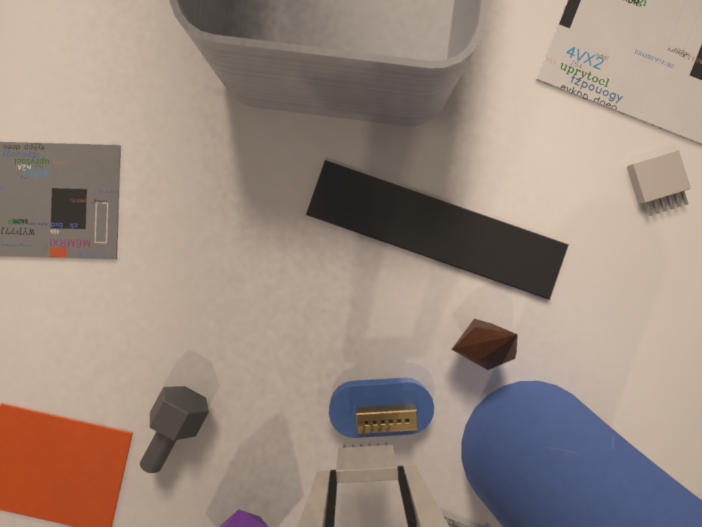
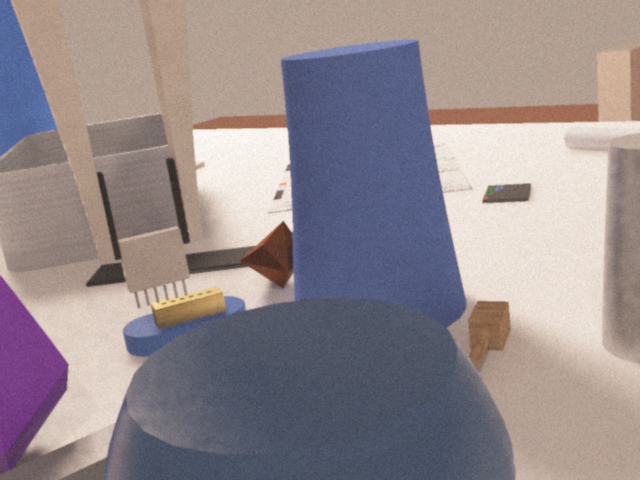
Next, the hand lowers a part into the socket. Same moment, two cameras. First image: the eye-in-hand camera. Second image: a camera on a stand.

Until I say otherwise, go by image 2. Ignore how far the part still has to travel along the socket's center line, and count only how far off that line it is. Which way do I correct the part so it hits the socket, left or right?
right

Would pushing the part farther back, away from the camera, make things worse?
No

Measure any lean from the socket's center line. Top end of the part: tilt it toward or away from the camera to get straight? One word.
toward

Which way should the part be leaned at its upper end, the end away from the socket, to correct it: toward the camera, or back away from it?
Toward the camera
